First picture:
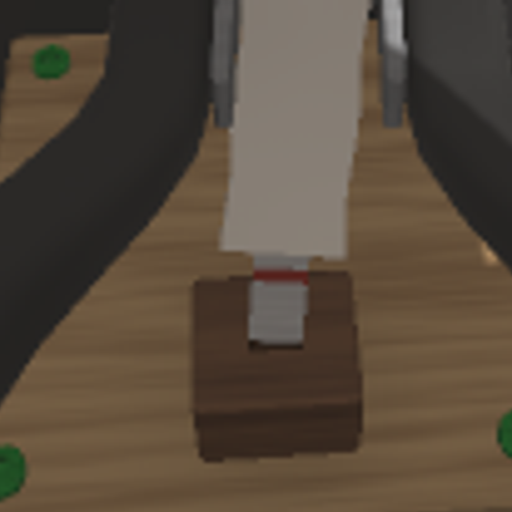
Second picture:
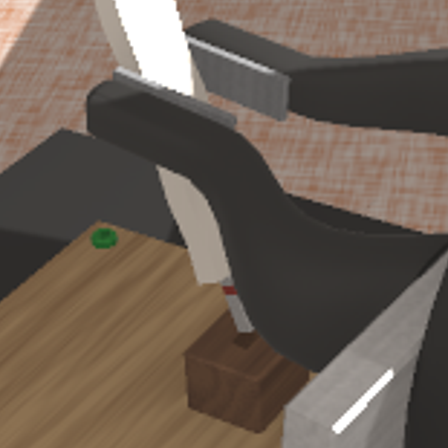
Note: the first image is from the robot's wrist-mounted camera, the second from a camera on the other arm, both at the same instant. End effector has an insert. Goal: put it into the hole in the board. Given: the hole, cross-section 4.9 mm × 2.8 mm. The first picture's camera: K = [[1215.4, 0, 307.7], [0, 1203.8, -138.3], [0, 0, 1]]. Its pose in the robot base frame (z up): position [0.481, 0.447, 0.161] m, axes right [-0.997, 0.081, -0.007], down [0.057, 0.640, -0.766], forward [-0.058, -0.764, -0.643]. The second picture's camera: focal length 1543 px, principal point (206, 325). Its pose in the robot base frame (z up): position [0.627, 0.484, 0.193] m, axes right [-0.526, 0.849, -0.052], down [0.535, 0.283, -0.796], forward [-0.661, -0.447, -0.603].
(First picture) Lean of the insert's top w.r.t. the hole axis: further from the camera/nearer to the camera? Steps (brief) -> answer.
If it were straight, the insert would be seen about 29° from end-on
It's seen about 54° from end-on
Its top leans 54 - 29 = 25° further from the camera, so its bottom points nearer to the camera
Answer: Further
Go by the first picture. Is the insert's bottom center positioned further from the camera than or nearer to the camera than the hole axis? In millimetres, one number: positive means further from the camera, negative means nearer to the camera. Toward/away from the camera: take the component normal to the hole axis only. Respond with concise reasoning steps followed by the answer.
The first picture: bottom at (274, 332), hole at (274, 335)
The second picture: bottom at (253, 326), hole at (246, 337)
Let g be the gap along the axis, d the offset away from the first picture's camera, and s the offset to the right in the first picture
s ≈ 0.0 mm
In the first picture it looks 0.2 mm out along the axis: 0.48 g + 0.88 d = 0.2
In the second picture it looks 1.6 mm out along the axis: 0.79 g + 0.33 d + 0.51 s = 1.6
Solving: g = 2.5 mm, d = -1.1 mm
Answer: -1.1
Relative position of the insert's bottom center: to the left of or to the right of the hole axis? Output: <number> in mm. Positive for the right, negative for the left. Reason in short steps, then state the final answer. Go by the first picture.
Bottom at (274, 332), hole at (274, 335)
Gap along the axis ≈ 2.4 mm
Pushed straight in, it lands at (275, 347)
Its miss has a component of 0.4 px to the right
Scale that way ≈ 11.31 px/mm
Offset = 0.4 / 11.31 = 0.0 mm
Answer: 0.0
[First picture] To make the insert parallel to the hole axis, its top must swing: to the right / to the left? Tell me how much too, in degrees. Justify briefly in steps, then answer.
Bottom at (274, 332)
20 mm back along its center line: (293, 125)
If it were straight, that would be at (268, 199)
The difference has a component of 29.3 px to the right
At about 12.58 px/mm, that's 29.3 / 12.58 = 2.3 mm
Its top leans asin(2.3 / 20) = 7° that way, so its bottom points to the left
Answer: Left, 7°
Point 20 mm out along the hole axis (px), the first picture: (268, 205)
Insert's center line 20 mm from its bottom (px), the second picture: (204, 195)
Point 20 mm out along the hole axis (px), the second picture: (241, 219)
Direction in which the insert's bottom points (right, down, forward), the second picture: [0.34, 0.90, 0.27]
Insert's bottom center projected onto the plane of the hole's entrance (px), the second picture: (253, 339)
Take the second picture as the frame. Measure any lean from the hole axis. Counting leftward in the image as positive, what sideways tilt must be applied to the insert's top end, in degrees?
-17°
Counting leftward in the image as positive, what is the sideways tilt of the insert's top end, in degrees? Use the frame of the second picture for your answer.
17°
